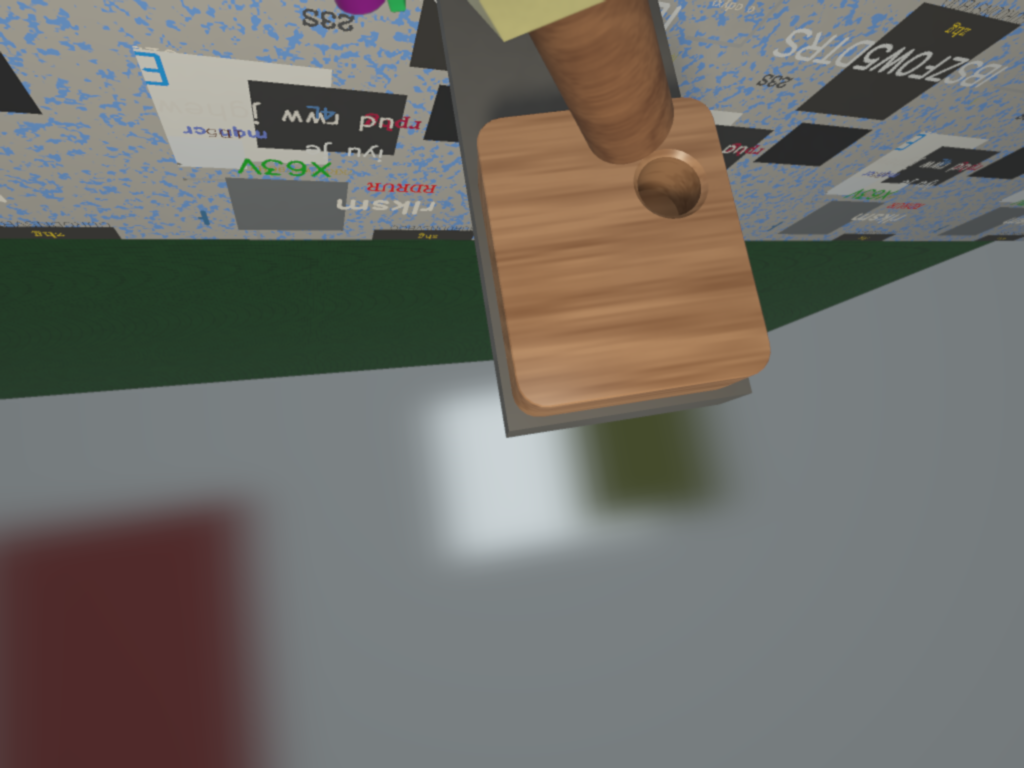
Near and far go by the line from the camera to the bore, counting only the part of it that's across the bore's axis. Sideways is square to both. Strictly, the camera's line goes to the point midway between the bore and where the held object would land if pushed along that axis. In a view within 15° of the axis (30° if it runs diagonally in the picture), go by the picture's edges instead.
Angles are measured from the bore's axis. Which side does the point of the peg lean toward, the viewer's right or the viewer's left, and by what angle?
The viewer's right, 22.5°
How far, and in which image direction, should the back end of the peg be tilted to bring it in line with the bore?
22.5° to the right
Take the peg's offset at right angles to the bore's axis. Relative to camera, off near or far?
Near
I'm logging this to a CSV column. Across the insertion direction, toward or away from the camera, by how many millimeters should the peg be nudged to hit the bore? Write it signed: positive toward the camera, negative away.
-22.9
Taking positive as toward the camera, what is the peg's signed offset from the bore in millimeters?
+22.9 mm
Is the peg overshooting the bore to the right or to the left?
left
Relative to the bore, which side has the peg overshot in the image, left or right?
Left
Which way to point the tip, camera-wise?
Toward the camera.
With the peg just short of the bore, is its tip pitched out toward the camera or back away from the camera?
Back away from the camera
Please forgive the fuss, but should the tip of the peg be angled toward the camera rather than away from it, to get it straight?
Yes
